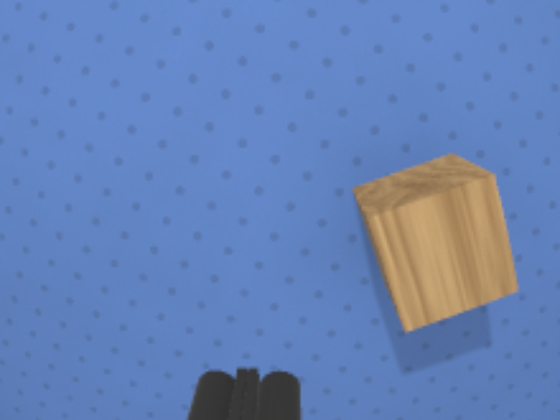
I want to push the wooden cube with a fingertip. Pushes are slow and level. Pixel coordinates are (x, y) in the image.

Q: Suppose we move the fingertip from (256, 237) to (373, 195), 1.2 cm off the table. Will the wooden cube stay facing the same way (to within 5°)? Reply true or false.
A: false
